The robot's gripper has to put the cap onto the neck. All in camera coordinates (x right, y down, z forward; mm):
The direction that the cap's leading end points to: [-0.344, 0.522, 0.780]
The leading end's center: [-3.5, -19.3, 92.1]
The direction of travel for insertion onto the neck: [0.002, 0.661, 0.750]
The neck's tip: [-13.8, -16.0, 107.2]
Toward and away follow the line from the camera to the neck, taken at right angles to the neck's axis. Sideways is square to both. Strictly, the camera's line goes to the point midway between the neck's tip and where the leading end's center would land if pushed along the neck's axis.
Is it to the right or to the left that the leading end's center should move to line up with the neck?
left
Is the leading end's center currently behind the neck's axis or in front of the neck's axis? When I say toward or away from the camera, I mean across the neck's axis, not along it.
in front
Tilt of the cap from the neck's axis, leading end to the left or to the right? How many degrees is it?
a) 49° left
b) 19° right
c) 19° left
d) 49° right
c
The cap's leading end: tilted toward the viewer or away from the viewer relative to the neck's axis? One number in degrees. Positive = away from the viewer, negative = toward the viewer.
+10
